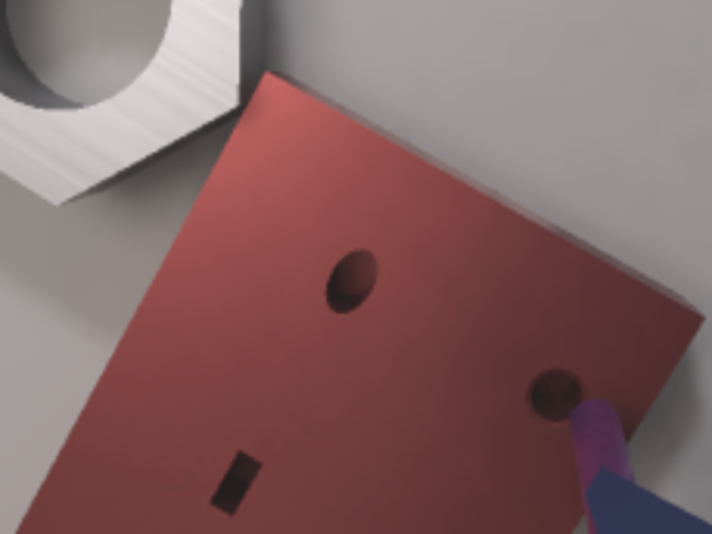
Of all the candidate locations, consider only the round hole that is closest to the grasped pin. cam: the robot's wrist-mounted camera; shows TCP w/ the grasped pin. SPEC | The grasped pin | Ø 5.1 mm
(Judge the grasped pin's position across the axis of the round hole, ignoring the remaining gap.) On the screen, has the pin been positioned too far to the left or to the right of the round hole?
It has been positioned too far to the right.

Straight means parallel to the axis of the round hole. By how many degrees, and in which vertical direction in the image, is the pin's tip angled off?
8° up

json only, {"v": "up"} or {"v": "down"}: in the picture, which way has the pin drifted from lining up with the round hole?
{"v": "down"}

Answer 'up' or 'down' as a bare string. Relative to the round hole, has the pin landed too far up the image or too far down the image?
down
